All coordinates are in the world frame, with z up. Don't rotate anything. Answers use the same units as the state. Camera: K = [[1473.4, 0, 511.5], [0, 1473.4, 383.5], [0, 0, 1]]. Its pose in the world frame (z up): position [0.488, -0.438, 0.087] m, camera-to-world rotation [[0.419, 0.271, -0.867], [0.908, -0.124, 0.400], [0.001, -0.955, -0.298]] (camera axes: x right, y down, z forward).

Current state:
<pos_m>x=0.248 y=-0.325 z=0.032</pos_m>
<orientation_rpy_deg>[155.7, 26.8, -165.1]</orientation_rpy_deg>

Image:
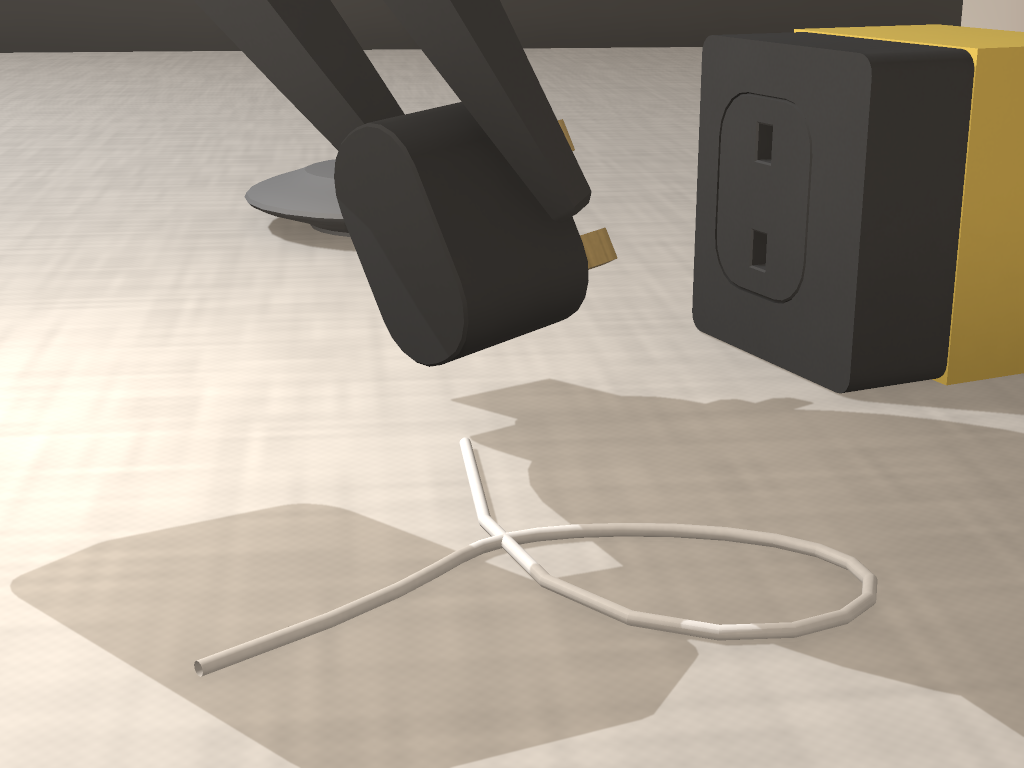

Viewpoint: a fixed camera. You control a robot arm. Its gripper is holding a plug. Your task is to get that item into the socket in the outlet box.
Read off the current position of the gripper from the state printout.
x=0.248 y=-0.325 z=0.032

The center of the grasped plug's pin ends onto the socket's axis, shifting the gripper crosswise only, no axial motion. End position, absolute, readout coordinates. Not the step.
x=0.245 y=-0.325 z=0.027

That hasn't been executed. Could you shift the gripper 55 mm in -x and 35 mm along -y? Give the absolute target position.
x=0.193 y=-0.360 z=0.032
